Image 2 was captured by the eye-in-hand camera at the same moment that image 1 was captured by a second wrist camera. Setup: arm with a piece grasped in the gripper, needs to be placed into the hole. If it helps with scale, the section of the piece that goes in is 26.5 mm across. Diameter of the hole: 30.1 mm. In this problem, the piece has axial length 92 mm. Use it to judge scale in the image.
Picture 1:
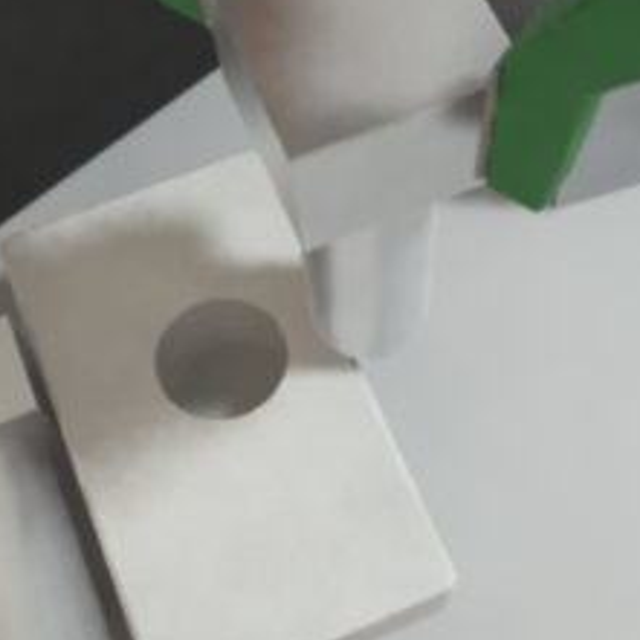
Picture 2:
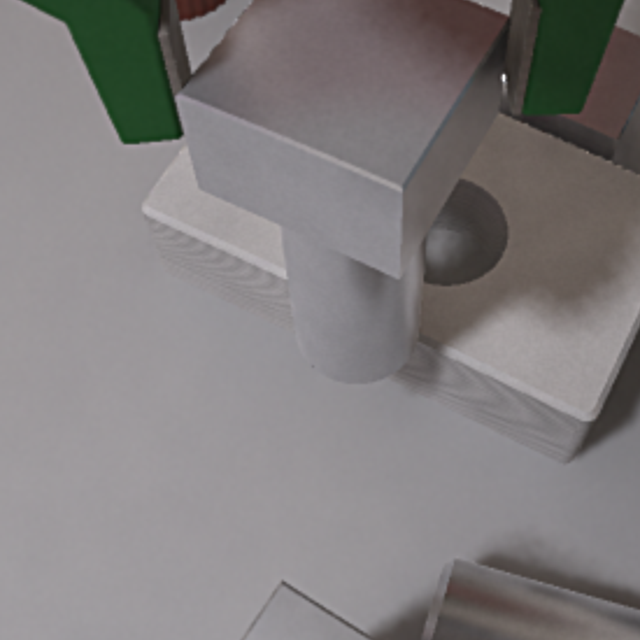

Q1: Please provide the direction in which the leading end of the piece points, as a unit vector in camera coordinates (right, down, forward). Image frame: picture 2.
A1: [0.00, 0.35, 0.94]
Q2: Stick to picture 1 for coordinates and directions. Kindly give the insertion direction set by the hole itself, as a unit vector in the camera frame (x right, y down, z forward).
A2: [0.00, 0.35, 0.94]
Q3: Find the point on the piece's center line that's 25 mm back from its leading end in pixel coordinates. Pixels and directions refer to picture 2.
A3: (355, 275)
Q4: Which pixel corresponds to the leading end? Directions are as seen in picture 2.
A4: (357, 331)
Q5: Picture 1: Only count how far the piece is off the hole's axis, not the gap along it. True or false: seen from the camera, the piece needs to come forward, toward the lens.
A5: True
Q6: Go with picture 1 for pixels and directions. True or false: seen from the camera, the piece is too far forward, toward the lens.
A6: False
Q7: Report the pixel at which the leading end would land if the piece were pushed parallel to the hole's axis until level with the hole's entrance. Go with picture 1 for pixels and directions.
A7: (369, 317)
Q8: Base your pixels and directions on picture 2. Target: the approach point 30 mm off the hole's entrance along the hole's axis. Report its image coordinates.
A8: (452, 154)
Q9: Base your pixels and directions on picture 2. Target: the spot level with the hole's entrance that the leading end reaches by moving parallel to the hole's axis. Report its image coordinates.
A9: (357, 340)
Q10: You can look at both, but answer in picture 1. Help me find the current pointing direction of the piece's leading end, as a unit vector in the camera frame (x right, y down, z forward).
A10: [0.00, 0.35, 0.94]
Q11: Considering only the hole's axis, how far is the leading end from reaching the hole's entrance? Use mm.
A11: 4 mm
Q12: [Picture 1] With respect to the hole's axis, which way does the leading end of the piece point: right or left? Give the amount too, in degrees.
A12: 0°
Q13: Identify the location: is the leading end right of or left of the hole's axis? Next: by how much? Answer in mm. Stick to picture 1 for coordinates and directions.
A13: 35 mm right
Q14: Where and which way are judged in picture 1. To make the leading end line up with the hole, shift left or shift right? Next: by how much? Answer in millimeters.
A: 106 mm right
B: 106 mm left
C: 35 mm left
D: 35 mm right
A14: C
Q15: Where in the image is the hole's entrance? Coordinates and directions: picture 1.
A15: (221, 357)
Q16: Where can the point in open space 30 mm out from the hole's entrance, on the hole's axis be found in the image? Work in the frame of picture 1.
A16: (199, 297)
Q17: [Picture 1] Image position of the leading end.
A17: (369, 308)
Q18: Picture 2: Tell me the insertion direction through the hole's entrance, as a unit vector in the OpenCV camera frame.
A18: [0.00, 0.35, 0.94]
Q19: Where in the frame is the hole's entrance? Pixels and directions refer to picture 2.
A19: (444, 229)
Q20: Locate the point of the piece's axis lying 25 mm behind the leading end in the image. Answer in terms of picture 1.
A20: (367, 254)
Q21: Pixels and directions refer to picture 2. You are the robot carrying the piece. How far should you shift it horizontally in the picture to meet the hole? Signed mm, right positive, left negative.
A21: +18 mm
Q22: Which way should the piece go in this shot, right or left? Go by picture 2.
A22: It should go right.
